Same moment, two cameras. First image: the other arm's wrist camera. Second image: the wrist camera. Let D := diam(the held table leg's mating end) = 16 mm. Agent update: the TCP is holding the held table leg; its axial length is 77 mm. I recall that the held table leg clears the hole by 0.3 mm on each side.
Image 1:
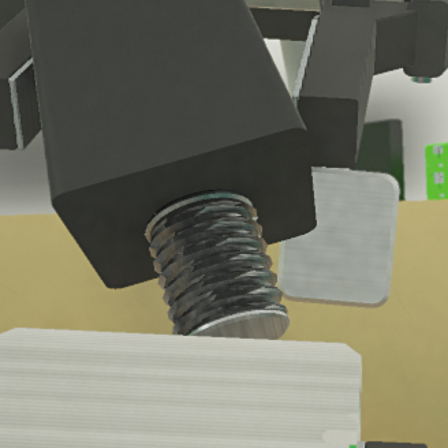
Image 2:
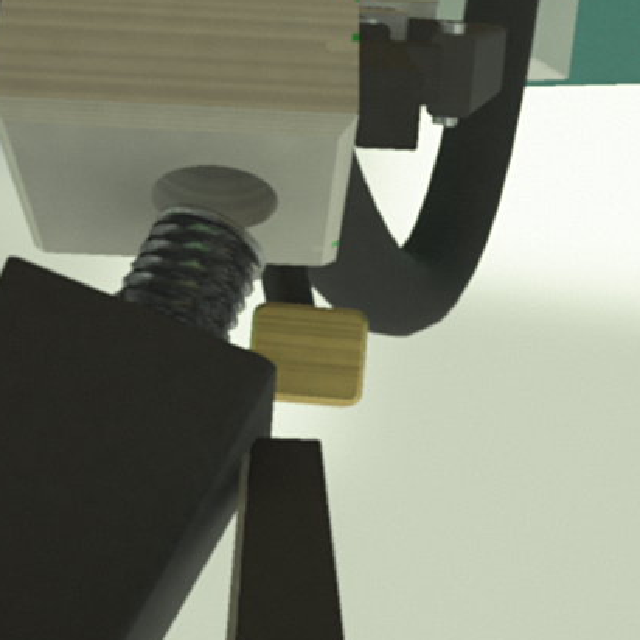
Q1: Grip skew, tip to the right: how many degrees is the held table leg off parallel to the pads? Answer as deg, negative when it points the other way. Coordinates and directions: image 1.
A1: 21.0
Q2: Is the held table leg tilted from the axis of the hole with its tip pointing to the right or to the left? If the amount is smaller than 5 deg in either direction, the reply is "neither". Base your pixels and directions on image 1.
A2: Right
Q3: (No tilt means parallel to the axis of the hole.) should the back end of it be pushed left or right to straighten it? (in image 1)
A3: right
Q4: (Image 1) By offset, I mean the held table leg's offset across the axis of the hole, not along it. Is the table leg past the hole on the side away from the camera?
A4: No
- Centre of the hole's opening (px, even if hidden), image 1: (235, 375)
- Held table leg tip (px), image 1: (236, 340)
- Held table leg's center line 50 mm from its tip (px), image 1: (145, 39)
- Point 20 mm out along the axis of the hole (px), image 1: (248, 241)
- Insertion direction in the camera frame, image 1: [-0.04, 0.94, -0.33]
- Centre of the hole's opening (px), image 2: (214, 199)
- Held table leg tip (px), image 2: (213, 238)
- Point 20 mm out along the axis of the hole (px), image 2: (204, 339)
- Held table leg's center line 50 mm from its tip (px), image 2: (30, 593)
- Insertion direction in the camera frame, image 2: [0.02, -0.90, 0.43]
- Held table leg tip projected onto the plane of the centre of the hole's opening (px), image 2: (215, 211)
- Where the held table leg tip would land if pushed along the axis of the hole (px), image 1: (233, 369)
